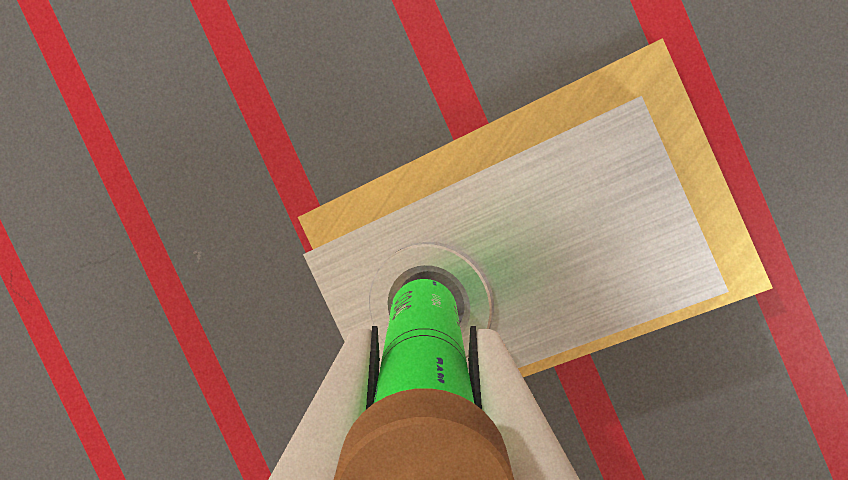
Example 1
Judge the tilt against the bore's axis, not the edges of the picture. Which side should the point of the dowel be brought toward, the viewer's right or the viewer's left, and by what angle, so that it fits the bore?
The viewer's right, 15°
